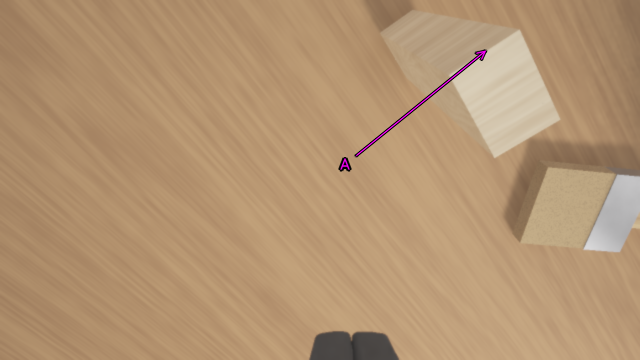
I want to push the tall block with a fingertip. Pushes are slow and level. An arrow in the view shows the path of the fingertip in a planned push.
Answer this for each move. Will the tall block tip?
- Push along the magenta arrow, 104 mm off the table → Yes.
